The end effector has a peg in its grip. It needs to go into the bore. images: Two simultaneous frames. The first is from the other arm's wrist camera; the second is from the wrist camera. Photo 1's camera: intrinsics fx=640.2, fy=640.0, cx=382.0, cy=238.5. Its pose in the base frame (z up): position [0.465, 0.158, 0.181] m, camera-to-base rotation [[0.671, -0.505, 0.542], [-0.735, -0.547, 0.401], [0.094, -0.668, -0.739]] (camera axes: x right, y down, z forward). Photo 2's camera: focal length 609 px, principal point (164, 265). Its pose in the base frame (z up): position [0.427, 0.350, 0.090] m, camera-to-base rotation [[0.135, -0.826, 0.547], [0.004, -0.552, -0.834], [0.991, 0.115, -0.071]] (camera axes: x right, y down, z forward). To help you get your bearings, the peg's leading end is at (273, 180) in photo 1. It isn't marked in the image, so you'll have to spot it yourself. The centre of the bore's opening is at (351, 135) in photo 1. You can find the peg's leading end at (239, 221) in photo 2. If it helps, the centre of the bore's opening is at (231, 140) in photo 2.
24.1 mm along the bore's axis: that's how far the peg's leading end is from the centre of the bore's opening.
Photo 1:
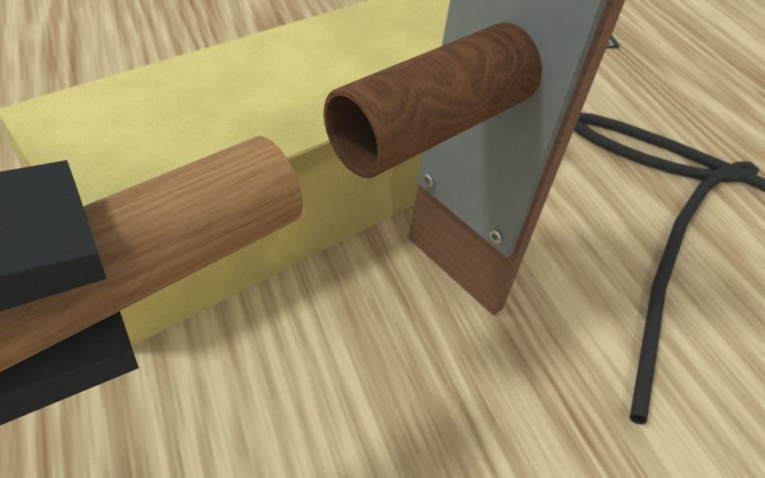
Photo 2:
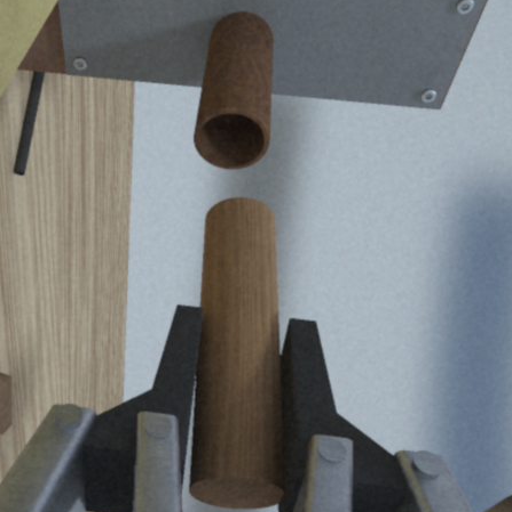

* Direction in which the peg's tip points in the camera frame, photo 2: [0.08, -0.78, 0.62]
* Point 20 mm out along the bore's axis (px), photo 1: (273, 170)
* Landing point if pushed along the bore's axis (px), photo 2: (244, 160)
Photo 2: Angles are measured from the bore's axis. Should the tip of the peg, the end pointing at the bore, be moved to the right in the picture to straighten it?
Yes
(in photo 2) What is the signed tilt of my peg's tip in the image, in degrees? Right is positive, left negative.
-3°
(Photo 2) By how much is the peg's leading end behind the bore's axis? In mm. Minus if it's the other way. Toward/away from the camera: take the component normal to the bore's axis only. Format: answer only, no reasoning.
6.5
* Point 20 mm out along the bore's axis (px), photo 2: (226, 190)
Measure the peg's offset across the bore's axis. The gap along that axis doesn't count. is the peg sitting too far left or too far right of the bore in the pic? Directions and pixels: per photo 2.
too far right
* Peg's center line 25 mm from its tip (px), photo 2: (238, 302)
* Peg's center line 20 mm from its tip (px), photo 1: (179, 223)
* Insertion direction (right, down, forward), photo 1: [0.76, -0.43, 0.49]
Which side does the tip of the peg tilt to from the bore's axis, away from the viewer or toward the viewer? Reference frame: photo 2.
Toward
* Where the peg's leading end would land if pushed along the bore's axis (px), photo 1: (371, 134)
